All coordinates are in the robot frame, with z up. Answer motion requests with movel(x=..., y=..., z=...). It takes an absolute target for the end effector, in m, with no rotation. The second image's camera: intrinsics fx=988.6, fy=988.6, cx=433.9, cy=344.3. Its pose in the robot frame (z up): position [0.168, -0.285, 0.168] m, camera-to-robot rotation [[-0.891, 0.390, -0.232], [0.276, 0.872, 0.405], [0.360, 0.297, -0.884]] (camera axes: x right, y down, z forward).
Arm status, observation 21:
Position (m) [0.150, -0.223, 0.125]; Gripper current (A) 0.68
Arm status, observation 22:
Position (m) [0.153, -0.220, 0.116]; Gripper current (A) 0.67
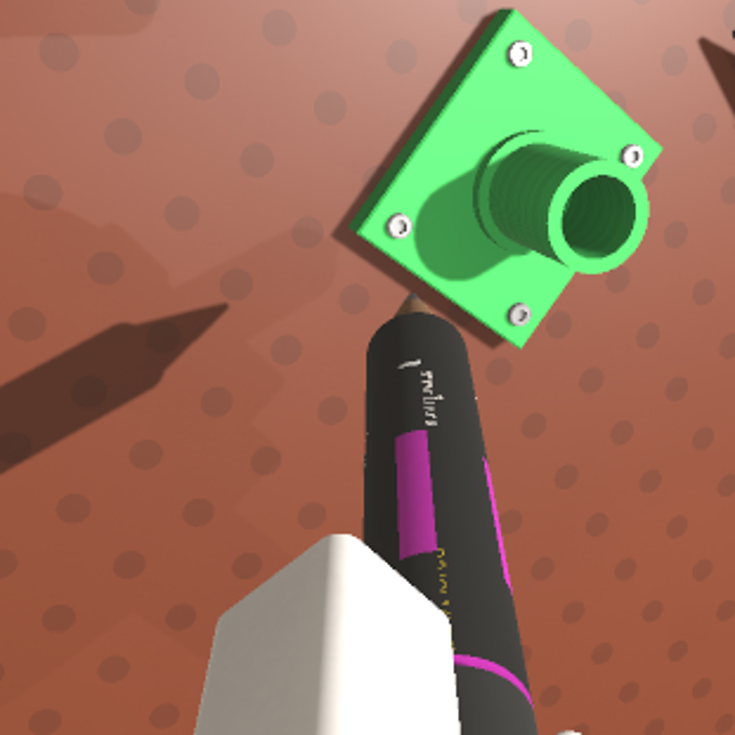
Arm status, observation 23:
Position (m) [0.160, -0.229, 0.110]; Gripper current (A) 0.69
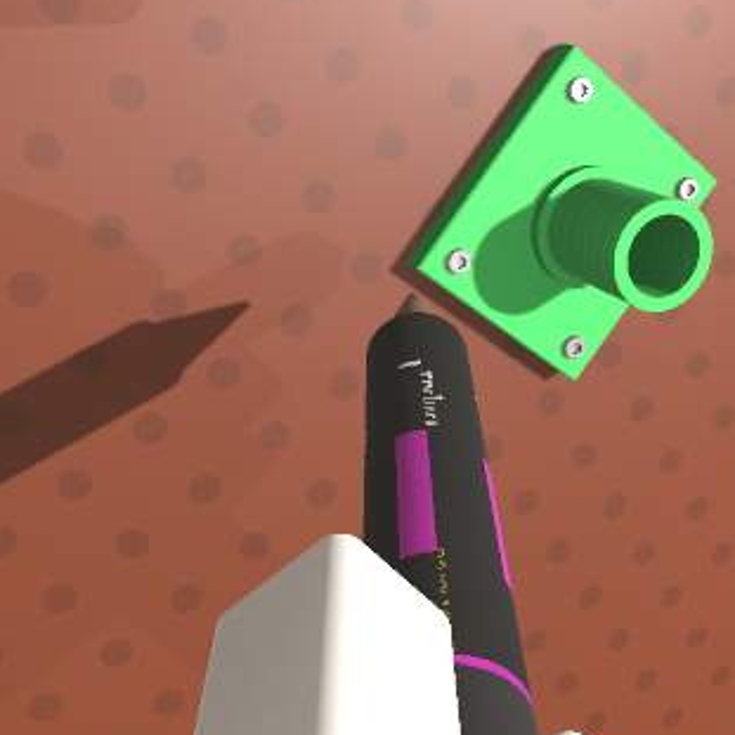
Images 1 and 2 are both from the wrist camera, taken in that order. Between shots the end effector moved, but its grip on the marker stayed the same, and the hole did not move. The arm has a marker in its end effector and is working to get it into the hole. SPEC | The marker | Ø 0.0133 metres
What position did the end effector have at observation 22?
[0.153, -0.220, 0.116]

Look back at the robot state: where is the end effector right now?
[0.160, -0.229, 0.110]

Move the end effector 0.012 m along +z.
movel(x=0.160, y=-0.229, z=0.122)
